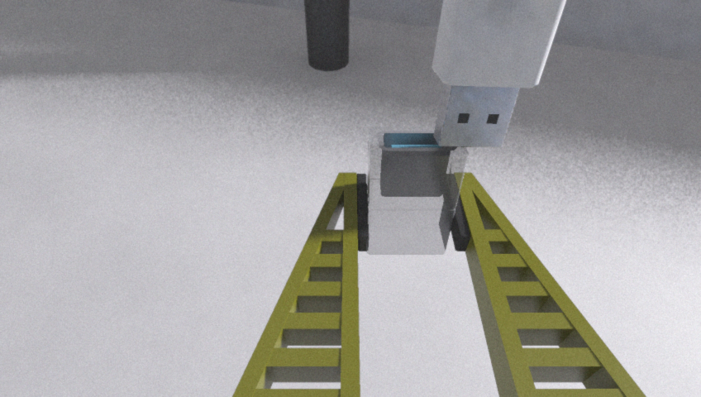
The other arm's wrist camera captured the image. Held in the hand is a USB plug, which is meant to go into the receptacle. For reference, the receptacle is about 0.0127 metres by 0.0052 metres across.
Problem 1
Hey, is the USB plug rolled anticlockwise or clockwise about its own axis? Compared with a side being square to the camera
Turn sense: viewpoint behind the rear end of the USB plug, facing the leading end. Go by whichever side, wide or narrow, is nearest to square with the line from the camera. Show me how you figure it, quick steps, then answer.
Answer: Across its leading end, its midline runs from (435, 141) to (497, 142)
Square to the camera, that would run from (435, 136) to (499, 148)
So it's rolled about 23° anticlockwise
So: anticlockwise
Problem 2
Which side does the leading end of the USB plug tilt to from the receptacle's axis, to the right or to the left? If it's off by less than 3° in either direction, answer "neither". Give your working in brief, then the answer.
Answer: Leading end at (466, 142)
20 mm back along its center line: (495, 28)
If it were straight, that would be at (492, 31)
The difference has a component of 3.2 px to the right
At about 6.65 px/mm, that's 3.2 / 6.65 = 0.5 mm
Its rear end leans asin(0.5 / 20) = 1° that way, so its leading end points to the left
So: neither
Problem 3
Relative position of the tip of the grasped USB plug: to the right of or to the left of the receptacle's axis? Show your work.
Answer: Leading end at (466, 142), receptacle at (416, 140)
Gap along the axis ≈ 0.7 mm
Pushed straight in, it lands at (466, 145)
Its miss has a component of 49.7 px to the right
Scale that way ≈ 5.35 px/mm
Offset = 49.7 / 5.35 = 9.3 mm
So: right
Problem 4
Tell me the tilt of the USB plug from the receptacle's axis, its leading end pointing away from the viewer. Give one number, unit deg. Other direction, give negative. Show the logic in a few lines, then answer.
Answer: If it were straight, the USB plug would be seen about 59° from end-on
It's seen about 66° from end-on
Its rear end leans 66 - 59 = 7° away from the viewer, so its leading end points toward the viewer
So: -7
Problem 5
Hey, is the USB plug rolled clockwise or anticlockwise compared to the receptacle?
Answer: anticlockwise
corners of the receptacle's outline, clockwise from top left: (382, 133), (447, 133), (452, 147), (384, 147)
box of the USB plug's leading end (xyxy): [432, 136, 502, 148]
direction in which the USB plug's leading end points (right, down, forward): [-0.05, 0.82, 0.57]
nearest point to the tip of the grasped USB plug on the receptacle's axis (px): (416, 137)
